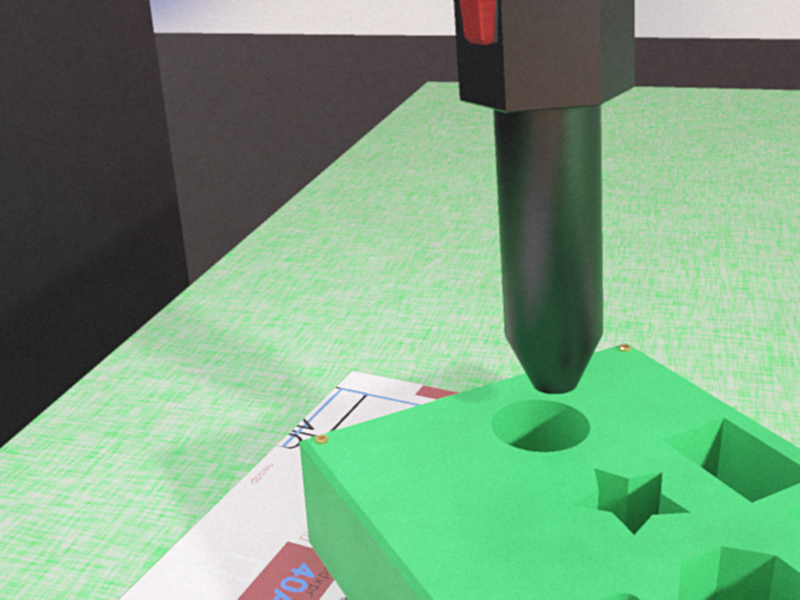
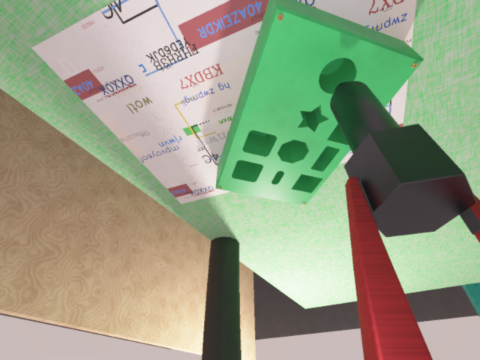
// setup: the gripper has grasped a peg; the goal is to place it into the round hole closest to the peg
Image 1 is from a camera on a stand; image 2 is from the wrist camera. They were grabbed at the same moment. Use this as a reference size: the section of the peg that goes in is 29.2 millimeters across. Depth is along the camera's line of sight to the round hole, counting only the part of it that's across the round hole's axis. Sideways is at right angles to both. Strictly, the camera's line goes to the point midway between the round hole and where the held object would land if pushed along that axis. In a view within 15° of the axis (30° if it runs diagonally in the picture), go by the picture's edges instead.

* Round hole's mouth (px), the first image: (540, 424)
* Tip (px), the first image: (555, 384)
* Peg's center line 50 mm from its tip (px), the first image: (550, 228)
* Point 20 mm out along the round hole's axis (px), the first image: (541, 368)
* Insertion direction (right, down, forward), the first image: [0.04, 0.91, 0.42]
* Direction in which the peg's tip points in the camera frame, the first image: [0.09, 0.92, 0.37]
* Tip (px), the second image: (343, 90)
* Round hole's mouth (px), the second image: (337, 76)
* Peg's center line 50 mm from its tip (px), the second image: (364, 122)
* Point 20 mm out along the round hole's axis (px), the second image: (343, 88)
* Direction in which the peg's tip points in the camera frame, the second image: [0.00, -0.71, 0.70]
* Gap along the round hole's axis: 15 mm
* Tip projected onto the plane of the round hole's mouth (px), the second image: (338, 81)
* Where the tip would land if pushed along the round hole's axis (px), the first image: (553, 426)
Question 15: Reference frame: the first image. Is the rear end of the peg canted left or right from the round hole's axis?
Left
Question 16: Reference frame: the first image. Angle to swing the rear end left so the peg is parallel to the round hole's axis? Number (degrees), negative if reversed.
-3.1
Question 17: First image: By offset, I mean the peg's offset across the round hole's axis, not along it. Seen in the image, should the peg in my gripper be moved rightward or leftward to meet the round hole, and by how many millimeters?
Leftward, 4 mm
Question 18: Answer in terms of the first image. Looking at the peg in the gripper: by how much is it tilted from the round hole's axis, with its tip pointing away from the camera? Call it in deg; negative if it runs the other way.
-2.4
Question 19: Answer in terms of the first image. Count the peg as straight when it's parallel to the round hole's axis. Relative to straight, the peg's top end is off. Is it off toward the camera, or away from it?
away
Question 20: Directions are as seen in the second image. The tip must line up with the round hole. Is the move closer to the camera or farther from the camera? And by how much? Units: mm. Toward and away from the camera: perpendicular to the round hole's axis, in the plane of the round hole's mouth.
Closer, 4 mm
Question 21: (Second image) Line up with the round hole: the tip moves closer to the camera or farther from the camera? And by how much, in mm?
Closer, 4 mm
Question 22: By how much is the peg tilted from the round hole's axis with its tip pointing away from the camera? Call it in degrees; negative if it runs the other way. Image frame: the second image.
3.1
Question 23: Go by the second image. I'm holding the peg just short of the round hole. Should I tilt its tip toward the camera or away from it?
Toward the camera.
